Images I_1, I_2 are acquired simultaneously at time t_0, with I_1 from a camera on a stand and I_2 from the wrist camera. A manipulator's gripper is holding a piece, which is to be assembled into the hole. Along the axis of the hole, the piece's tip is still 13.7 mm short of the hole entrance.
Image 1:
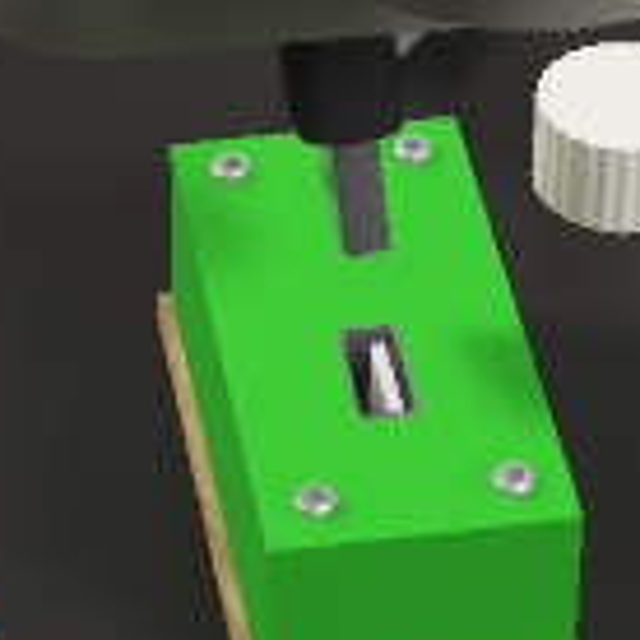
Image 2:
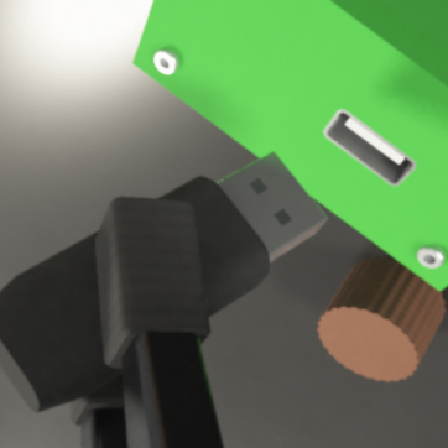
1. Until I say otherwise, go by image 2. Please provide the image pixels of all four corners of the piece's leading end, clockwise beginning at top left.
(274, 149), (329, 218), (315, 233), (263, 167)
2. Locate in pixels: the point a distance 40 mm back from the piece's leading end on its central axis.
(49, 338)
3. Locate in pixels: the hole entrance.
(369, 148)
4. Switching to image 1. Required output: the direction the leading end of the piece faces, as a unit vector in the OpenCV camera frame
[0.13, 0.92, 0.37]
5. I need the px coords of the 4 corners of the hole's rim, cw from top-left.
(339, 331), (391, 326), (416, 411), (362, 417)
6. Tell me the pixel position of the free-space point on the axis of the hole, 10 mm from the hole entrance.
(379, 293)
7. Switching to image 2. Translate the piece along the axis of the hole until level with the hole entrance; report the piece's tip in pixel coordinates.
(338, 134)
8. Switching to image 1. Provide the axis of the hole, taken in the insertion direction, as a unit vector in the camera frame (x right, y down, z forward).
[0.02, 0.77, 0.64]
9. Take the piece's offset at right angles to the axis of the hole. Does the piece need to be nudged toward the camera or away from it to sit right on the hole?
Toward it
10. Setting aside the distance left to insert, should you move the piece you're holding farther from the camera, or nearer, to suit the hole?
Nearer
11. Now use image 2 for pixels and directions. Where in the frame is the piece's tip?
(295, 192)
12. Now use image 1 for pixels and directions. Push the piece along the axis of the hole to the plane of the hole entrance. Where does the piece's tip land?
(356, 341)
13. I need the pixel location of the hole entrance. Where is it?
(377, 371)
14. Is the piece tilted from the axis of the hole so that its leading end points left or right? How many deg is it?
Right, 7.5 degrees
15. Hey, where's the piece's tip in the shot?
(358, 233)
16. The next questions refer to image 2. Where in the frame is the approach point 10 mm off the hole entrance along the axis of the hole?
(339, 191)
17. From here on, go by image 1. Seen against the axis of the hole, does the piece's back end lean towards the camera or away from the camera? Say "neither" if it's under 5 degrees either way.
Away
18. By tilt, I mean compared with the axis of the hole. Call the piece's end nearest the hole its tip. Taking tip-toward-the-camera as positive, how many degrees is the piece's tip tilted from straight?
17.6 degrees
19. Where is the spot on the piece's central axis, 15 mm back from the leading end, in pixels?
(341, 88)
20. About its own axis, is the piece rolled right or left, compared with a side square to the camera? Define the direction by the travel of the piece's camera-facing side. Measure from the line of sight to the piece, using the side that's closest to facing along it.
Right
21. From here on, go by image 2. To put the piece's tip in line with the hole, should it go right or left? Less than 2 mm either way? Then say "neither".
Right
